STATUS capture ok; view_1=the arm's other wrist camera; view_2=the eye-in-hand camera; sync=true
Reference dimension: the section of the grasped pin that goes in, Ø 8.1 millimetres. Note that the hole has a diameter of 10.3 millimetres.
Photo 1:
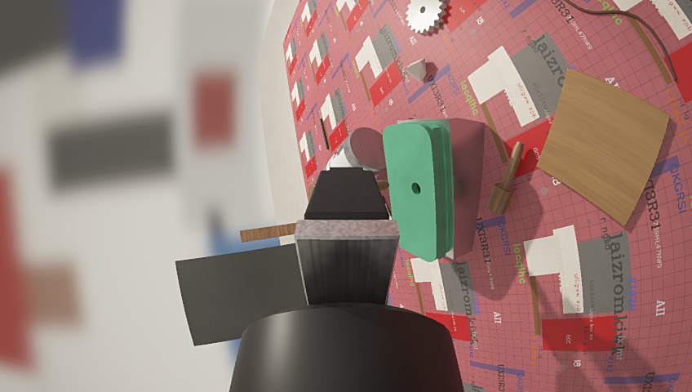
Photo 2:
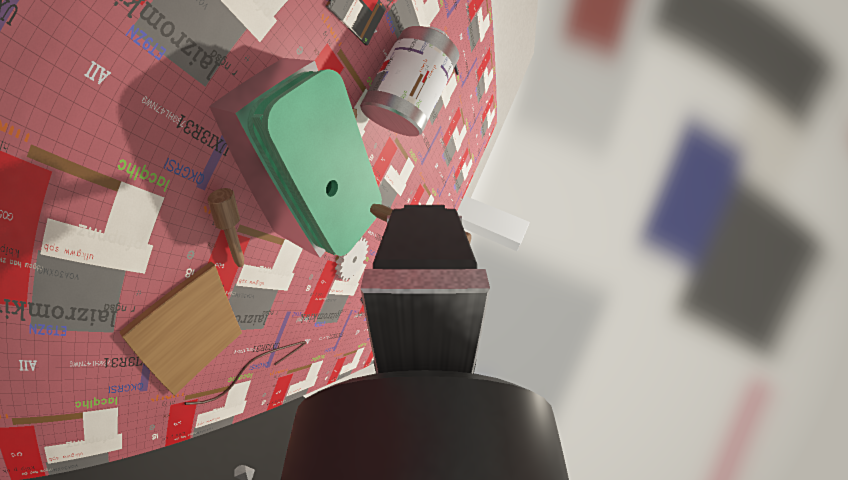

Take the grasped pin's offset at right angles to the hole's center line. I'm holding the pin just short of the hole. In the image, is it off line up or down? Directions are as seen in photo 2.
down
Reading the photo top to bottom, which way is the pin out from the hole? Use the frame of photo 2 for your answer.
Toward the bottom
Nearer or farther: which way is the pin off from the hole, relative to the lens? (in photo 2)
Farther
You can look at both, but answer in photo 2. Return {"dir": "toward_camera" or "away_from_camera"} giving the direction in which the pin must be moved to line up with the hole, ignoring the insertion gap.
{"dir": "toward_camera"}
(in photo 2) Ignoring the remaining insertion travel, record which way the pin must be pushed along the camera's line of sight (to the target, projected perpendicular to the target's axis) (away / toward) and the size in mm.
Toward, 9.2 mm
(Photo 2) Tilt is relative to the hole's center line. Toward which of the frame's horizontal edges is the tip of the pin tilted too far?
Toward the top edge
